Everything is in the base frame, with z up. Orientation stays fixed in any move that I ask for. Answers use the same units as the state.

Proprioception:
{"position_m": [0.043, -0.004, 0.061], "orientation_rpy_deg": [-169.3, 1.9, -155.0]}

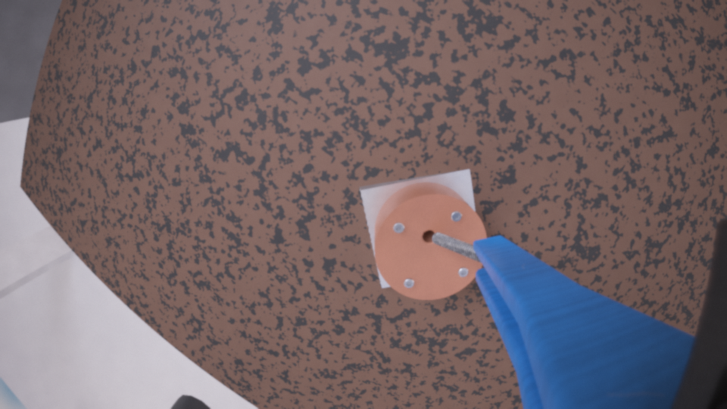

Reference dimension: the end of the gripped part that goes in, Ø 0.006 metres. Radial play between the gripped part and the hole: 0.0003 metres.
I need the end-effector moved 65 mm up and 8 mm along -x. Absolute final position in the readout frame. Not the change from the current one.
[0.035, -0.004, 0.126]
